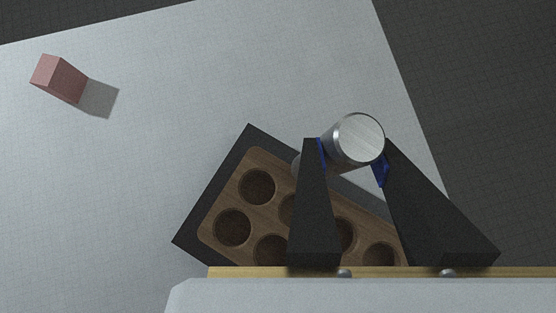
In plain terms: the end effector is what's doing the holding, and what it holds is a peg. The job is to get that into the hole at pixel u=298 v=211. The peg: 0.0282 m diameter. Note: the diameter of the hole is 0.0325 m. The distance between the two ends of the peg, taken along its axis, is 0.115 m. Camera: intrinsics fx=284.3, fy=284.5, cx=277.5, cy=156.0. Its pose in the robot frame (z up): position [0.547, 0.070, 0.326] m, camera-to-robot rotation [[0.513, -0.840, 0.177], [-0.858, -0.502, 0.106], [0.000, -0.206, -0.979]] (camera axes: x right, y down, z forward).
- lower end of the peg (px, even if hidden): (305, 169)
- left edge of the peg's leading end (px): (292, 168)
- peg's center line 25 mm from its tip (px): (313, 164)
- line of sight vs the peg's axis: 16.2°
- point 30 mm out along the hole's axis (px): (300, 210)
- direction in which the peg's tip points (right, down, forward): [-0.15, 0.18, 0.97]
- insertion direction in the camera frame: [0.00, 0.21, 0.98]
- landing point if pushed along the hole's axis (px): (304, 170)
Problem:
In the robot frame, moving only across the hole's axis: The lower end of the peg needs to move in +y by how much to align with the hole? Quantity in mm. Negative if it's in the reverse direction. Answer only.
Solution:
-13
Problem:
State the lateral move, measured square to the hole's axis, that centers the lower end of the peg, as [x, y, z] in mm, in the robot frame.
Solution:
[-35.3, -13.1, 0.0]
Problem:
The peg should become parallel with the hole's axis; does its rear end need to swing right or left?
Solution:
left
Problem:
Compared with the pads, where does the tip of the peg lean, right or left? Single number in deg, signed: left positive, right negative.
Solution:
8.5
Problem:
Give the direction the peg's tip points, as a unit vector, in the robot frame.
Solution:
[-0.06, 0.14, -0.99]
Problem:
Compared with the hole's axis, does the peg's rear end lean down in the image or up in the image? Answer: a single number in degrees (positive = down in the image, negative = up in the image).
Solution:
1.4
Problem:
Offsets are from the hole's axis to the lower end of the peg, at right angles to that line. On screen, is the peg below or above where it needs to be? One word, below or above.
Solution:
above
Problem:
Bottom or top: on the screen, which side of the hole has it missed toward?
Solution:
top
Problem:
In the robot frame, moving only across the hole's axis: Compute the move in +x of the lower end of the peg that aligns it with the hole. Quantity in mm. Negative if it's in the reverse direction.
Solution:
-35
